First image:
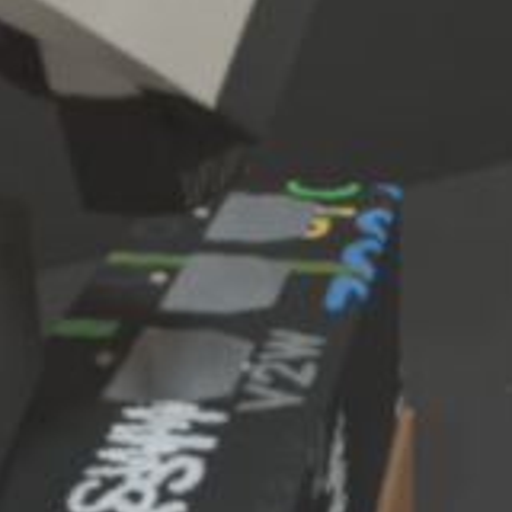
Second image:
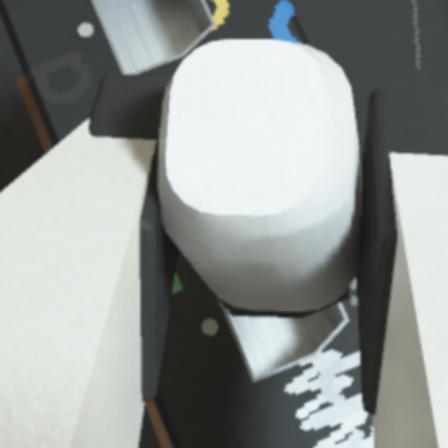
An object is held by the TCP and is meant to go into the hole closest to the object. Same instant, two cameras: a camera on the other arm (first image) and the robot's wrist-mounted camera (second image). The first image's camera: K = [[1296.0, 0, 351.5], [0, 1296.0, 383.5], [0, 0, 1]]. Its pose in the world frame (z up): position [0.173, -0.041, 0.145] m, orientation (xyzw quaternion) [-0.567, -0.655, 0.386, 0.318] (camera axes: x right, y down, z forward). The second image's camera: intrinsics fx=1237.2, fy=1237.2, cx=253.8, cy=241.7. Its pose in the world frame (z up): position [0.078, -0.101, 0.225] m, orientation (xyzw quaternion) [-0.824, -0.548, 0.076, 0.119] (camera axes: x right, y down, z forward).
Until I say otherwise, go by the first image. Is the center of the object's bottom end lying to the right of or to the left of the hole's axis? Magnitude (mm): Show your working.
Leading end at (176, 189), hole at (182, 365)
Gap along the axis ≈ 21.8 mm
Pushed straight in, it lands at (192, 365)
Its miss has a component of 9.8 px to the right
Scale that way ≈ 8.66 px/mm
Offset = 9.8 / 8.66 = 1.1 mm
Answer: 1.1 mm right
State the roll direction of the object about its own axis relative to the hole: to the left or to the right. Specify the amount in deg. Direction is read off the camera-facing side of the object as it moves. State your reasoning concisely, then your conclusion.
Across its leading end, its midline runs from (126, 216) to (222, 164)
Matched to the hole, that would run from (155, 216) to (194, 165)
So it's rolled about 26° to the left
Answer: 26° left
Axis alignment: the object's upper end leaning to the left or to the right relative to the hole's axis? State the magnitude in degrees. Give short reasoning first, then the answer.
Leading end at (176, 189)
10 mm back along its center line: (155, 99)
If it were straight, that would be at (167, 99)
The difference has a component of 11.9 px to the left
At about 9.68 px/mm, that's 11.9 / 9.68 = 1.2 mm
Its upper end leans asin(1.2 / 10) = 7° that way, so its leading end points to the right
Answer: 7° left
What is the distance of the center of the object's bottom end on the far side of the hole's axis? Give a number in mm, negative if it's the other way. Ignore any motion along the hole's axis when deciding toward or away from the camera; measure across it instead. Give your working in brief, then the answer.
The first image: leading end at (176, 189), hole at (182, 365)
The second image: leading end at (293, 248), hole at (278, 299)
Let g be the gap along the axis, d the offset away from the first image's camera, and s the offset to the right in the first image
s ≈ 1.1 mm
In the first image it looks 18.9 mm out along the axis: 0.88 g + 0.48 d = 18.9
In the second image it looks 1.0 mm across the axis (right is positive): -0.73 d + 0.69 s = 1.0
Solving: g = 21.7 mm, d = -0.3 mm
Answer: -0.3
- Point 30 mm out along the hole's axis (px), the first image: (158, 115)
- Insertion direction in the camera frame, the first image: [0.02, 0.87, 0.50]
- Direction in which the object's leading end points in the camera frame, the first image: [0.15, 0.87, 0.46]
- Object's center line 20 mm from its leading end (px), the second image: (273, 199)
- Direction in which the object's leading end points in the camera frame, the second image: [0.12, 0.24, 0.96]
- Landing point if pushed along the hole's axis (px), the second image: (287, 295)
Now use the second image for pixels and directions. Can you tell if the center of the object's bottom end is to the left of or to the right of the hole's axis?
Right
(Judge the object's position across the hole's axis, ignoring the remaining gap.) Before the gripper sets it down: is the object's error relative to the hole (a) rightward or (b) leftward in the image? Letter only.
a
